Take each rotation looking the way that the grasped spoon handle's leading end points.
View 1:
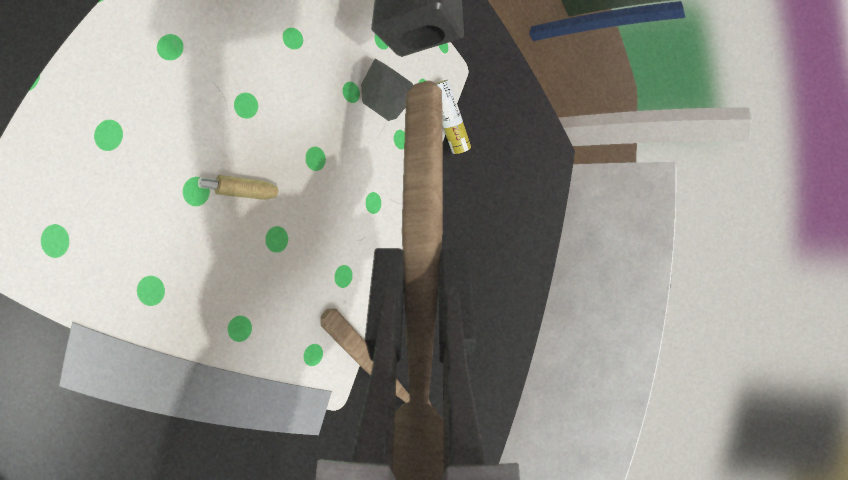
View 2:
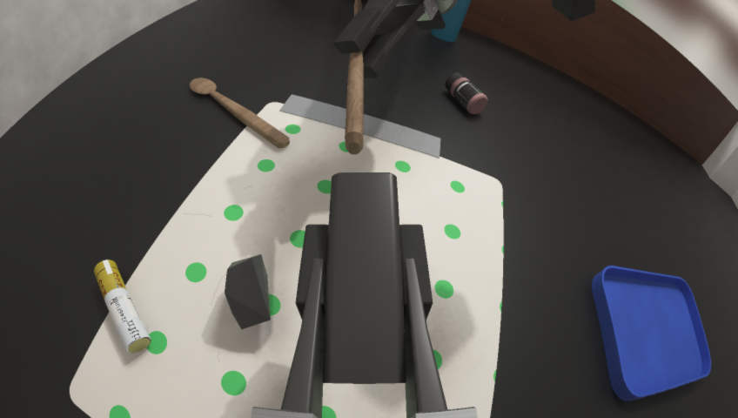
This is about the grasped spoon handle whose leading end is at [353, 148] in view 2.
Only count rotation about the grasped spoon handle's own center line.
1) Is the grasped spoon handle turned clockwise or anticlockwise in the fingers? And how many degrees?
anticlockwise, 28.3 deg
